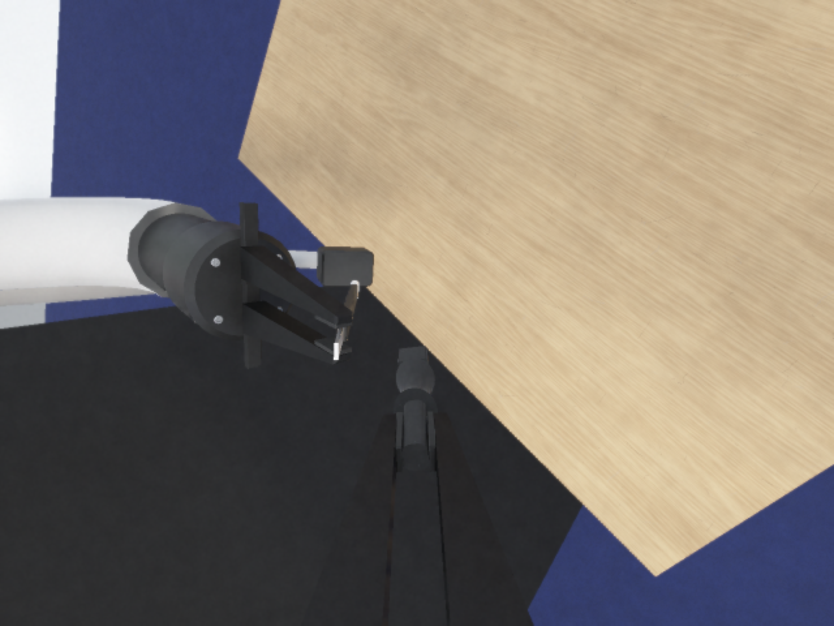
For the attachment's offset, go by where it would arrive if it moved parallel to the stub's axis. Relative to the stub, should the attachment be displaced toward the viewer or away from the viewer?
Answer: Toward the viewer
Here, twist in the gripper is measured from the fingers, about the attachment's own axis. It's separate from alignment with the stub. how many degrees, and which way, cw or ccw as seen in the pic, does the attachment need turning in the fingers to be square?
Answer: 6.0° cw
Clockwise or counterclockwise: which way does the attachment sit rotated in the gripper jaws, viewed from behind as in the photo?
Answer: Counterclockwise
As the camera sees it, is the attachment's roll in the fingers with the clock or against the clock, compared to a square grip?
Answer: against the clock
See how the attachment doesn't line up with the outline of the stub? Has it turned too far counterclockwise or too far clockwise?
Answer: counterclockwise
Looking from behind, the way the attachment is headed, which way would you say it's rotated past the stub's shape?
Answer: Counterclockwise.
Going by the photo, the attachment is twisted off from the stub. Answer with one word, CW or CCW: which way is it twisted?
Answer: CCW
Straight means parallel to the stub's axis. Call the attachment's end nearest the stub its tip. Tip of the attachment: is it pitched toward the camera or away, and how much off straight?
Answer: Toward, 4.2°
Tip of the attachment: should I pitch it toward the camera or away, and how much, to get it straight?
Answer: Away, 4.2°
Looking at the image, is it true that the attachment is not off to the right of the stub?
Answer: No
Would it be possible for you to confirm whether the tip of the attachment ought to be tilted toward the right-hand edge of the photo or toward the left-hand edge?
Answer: It ought to be tilted toward the left-hand edge.
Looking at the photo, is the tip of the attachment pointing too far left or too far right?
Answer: It's pointing too far right.
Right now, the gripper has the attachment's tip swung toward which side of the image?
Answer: Right
